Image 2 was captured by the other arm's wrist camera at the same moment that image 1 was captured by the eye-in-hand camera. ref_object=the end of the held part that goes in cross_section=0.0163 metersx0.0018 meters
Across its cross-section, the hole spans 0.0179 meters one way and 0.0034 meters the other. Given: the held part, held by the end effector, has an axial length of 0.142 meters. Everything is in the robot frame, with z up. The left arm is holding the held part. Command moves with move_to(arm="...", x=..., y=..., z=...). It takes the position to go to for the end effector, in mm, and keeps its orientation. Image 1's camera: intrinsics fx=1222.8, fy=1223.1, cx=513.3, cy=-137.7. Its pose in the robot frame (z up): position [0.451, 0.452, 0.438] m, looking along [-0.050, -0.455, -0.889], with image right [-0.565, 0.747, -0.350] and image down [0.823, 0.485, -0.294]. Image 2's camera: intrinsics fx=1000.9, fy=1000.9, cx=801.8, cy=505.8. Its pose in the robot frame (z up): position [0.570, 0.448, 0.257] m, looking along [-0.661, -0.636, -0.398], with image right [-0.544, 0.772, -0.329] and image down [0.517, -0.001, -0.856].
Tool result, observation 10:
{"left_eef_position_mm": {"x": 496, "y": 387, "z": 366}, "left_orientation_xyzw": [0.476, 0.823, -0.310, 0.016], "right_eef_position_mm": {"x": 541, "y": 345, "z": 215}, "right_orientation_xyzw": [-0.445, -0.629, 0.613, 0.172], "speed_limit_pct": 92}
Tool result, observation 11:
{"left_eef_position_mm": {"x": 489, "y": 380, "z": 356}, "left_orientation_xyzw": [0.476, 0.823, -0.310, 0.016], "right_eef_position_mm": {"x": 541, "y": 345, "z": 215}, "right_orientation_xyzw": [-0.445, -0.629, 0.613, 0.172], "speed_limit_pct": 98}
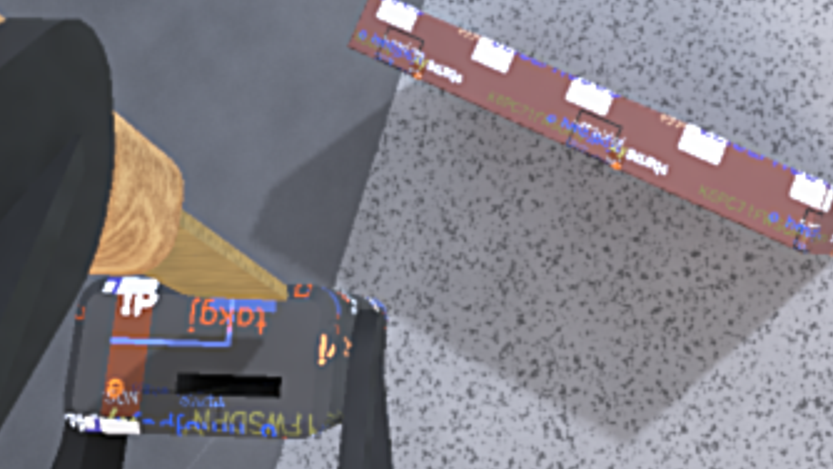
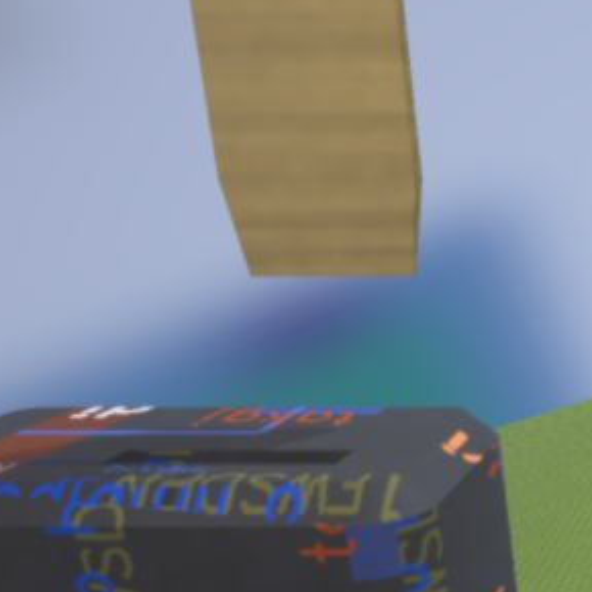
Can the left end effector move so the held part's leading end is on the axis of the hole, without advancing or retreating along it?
move_to(arm="left", x=502, y=385, z=358)
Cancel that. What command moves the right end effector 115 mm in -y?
move_to(arm="right", x=541, y=230, z=215)
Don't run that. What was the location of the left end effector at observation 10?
{"x": 496, "y": 387, "z": 366}
